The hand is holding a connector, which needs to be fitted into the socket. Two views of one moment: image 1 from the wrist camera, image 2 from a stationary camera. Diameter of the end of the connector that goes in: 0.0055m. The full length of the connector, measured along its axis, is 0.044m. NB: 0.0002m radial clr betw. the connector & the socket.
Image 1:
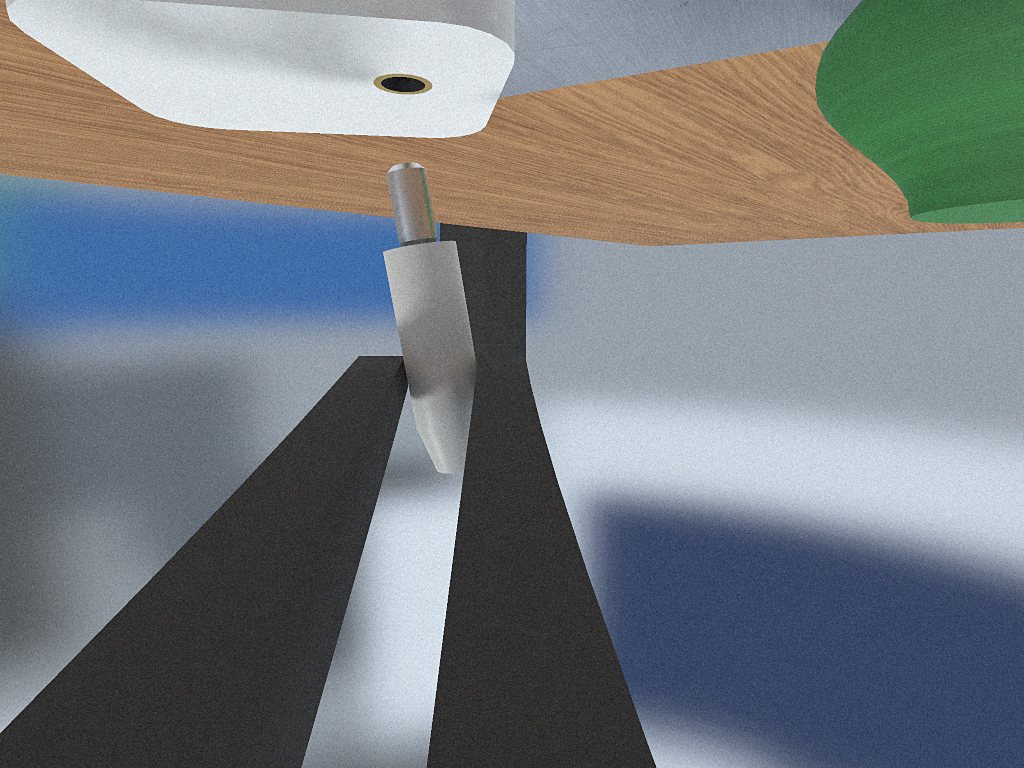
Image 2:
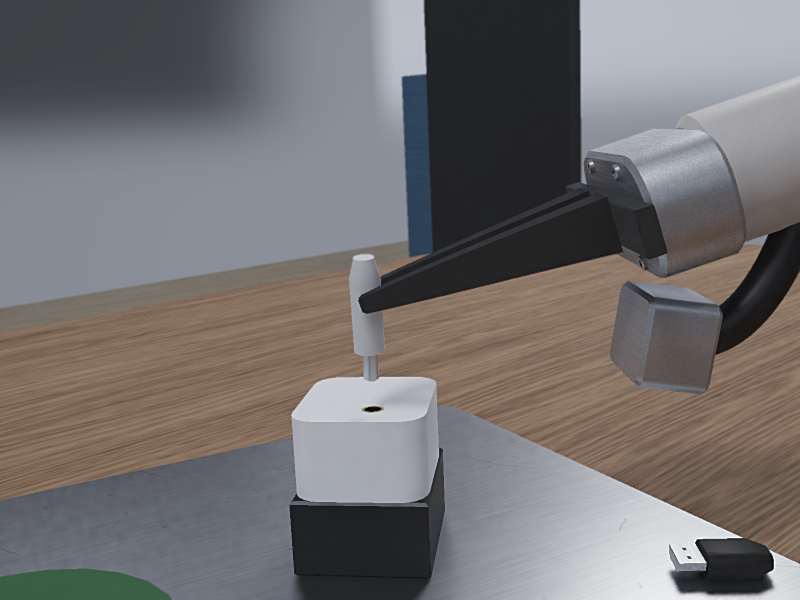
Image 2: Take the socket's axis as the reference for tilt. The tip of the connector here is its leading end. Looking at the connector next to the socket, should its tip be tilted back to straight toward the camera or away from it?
Its tip should be tilted back toward the camera.
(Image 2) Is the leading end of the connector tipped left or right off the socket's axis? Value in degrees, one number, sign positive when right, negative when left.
1
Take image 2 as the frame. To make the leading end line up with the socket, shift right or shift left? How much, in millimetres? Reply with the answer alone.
Left, 0.1 mm
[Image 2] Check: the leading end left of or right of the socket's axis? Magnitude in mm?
Right, 0.1 mm
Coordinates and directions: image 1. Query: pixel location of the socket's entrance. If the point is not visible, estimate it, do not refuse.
[403, 84]
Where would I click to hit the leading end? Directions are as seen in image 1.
[405, 166]
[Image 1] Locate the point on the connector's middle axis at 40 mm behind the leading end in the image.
[454, 442]
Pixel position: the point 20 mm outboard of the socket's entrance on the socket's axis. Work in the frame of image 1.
[407, 236]
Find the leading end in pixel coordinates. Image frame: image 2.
[371, 379]
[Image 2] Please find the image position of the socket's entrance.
[372, 409]
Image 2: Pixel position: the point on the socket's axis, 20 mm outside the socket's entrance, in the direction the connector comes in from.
[369, 352]
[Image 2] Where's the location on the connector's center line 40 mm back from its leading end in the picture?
[364, 268]
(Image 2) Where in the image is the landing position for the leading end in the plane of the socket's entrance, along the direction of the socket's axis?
[373, 409]
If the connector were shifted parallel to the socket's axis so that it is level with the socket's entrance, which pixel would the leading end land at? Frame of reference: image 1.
[402, 84]
